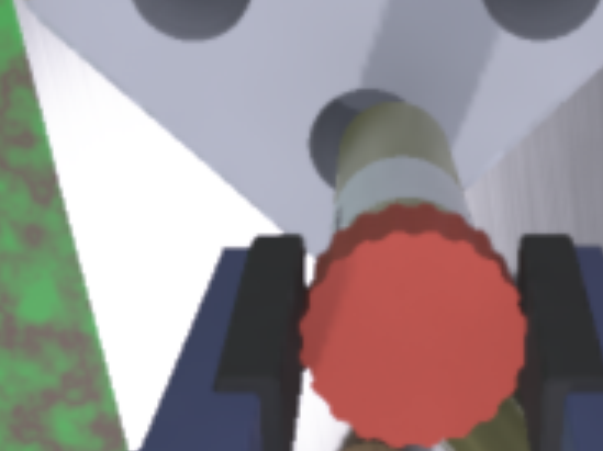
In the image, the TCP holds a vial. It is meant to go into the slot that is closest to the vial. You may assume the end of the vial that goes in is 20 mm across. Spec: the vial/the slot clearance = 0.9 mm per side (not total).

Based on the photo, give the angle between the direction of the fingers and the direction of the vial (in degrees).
9 deg
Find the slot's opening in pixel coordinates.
(368, 145)
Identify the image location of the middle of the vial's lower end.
(394, 155)
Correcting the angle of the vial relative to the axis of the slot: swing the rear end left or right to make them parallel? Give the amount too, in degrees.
Left, 1 deg
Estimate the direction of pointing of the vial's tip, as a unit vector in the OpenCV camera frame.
[-0.03, -0.26, 0.96]
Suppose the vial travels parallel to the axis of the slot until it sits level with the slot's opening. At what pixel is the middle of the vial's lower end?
(394, 147)
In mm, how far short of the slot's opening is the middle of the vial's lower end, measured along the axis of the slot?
4.1 mm
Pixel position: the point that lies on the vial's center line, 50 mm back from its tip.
(400, 219)
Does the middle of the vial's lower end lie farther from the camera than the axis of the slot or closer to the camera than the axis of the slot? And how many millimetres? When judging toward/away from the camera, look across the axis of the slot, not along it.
Farther, 0.2 mm
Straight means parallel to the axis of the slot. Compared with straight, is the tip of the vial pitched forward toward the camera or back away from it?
The tip is pitched back away from the camera.
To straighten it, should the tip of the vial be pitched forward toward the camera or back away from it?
The tip should be pitched forward toward the camera.
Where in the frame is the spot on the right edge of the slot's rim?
(428, 147)
